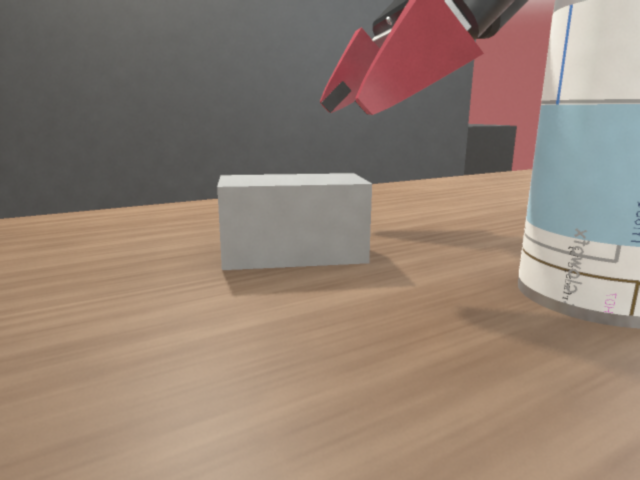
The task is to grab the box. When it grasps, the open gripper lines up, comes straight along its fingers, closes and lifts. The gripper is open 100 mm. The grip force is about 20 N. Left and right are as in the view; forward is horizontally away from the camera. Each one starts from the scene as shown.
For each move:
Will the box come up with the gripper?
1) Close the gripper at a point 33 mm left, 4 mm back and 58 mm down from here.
No.
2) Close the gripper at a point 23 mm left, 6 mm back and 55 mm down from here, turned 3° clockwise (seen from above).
No.
